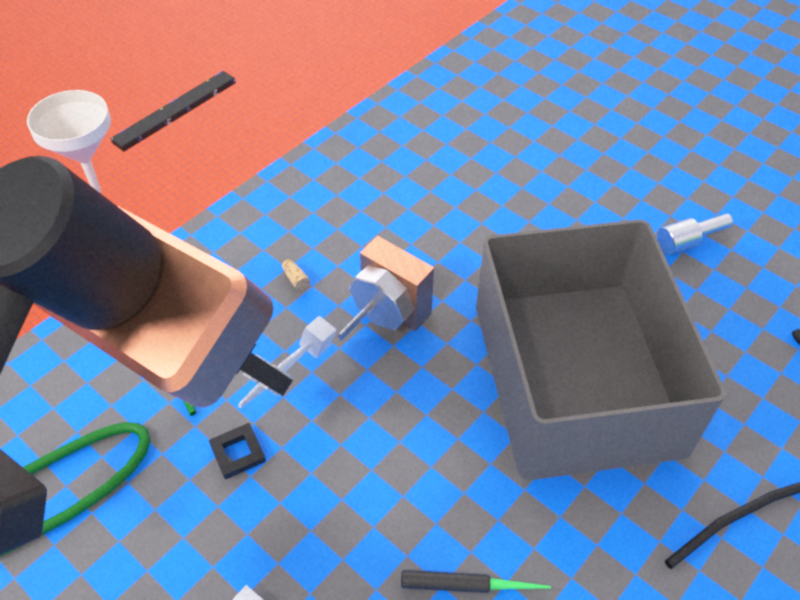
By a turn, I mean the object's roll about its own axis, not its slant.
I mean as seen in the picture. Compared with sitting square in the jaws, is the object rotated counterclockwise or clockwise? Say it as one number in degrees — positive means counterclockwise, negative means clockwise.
-19

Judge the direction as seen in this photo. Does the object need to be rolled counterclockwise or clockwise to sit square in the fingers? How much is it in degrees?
19 degrees counterclockwise
